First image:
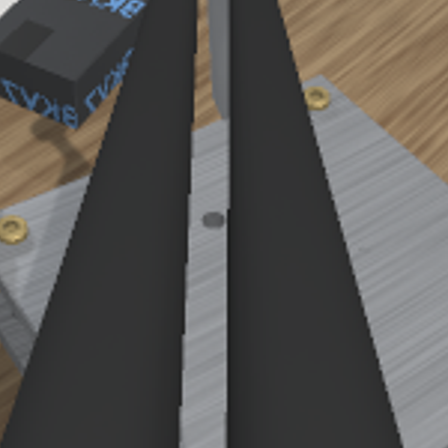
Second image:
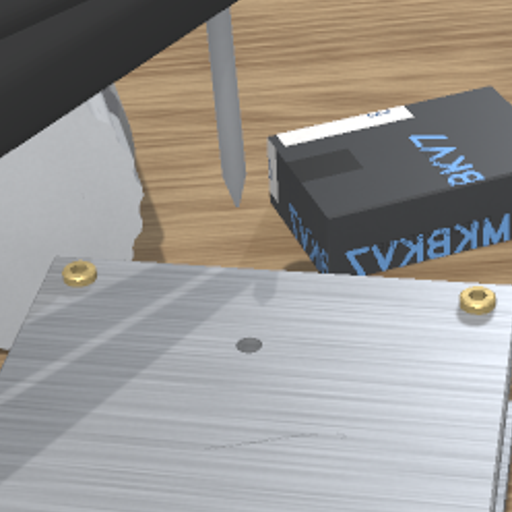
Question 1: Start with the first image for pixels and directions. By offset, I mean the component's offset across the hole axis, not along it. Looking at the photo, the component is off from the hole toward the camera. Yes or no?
Yes
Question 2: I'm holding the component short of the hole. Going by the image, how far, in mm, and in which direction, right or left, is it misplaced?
1.1 mm, right
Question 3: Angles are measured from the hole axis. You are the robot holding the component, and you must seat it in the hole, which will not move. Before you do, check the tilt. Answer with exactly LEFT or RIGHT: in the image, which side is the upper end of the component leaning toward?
LEFT
